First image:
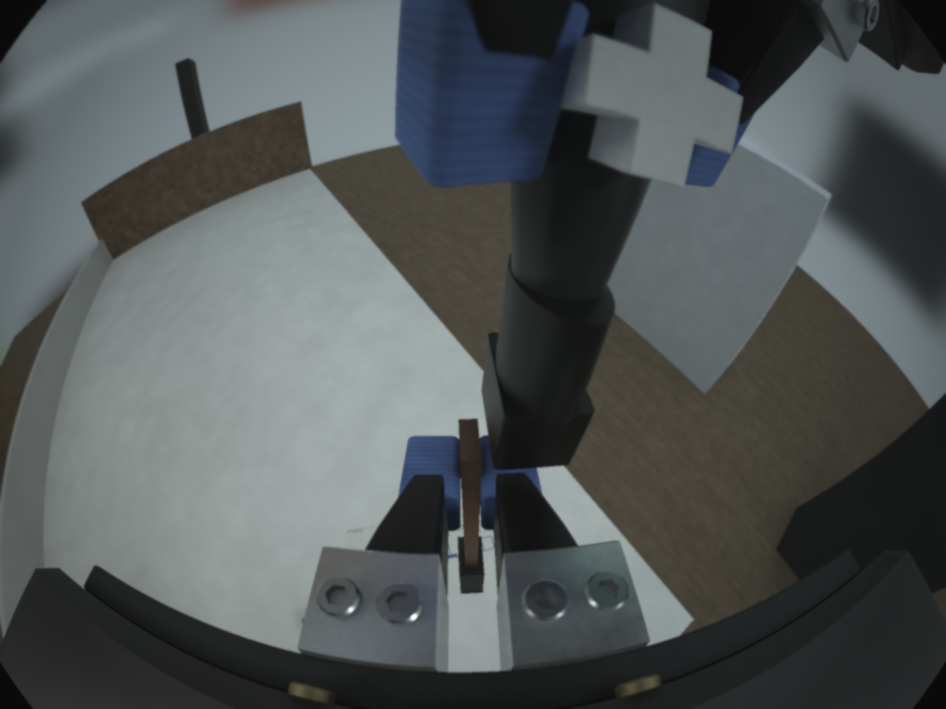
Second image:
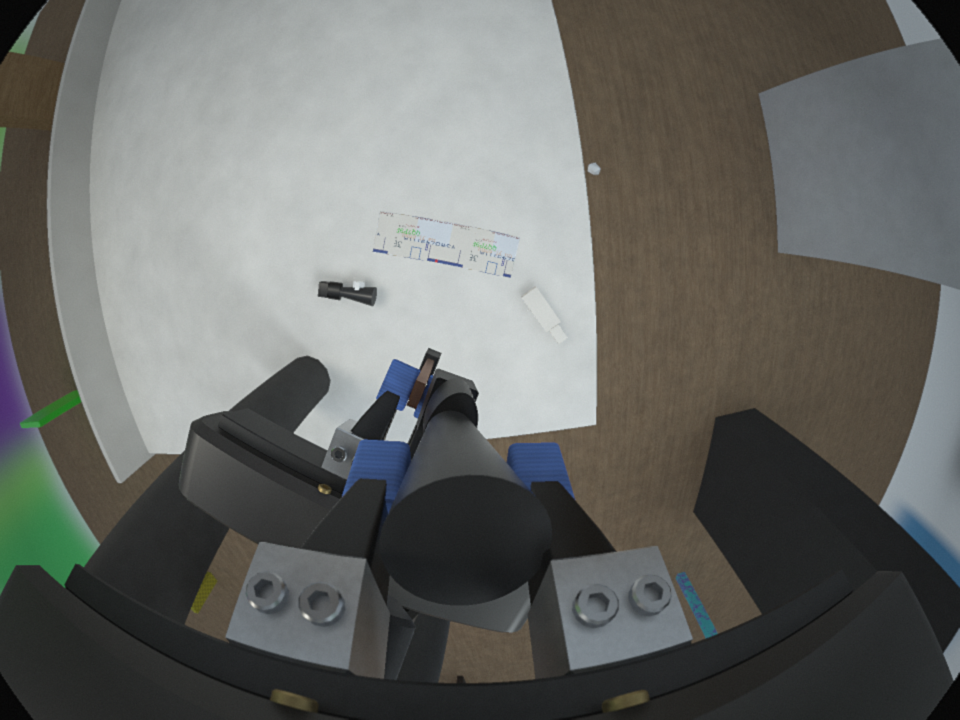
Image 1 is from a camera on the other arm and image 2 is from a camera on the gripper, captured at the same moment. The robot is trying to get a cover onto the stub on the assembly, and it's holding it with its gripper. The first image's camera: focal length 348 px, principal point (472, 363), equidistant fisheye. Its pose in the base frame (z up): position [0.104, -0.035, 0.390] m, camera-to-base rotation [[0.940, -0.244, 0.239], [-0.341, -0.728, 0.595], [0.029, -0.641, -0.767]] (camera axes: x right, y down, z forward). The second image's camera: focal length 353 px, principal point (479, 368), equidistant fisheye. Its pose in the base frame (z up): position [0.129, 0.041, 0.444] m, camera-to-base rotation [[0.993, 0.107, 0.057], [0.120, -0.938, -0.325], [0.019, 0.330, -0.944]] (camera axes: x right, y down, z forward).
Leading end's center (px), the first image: (523, 424)
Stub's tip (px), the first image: (469, 438)
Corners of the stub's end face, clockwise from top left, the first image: (458, 419), (477, 418), (481, 460), (460, 461)
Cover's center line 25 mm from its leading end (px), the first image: (552, 306)
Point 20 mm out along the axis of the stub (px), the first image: (468, 348)
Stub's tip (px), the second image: (416, 394)
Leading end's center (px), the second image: (445, 400)
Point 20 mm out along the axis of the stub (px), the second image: (409, 410)
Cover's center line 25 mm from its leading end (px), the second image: (448, 427)
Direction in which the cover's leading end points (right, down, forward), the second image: [-0.13, -0.20, 0.97]
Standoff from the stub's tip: 0.8 mm
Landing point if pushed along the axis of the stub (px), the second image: (445, 400)
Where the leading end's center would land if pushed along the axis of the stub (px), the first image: (522, 427)
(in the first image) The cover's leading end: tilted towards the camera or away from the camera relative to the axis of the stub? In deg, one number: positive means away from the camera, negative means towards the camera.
1
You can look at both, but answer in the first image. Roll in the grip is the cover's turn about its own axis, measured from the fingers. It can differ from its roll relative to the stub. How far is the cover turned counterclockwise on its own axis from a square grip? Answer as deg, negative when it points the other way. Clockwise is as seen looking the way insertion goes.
-20
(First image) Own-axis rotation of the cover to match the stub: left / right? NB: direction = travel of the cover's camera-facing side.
Left
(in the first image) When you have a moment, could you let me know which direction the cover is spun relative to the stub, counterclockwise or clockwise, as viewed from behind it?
Counterclockwise
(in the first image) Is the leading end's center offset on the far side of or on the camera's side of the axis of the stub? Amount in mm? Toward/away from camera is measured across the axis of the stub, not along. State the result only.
3.7 mm to the far side
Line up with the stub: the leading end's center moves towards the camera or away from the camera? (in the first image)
Towards
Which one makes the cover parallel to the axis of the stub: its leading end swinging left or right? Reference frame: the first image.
Right
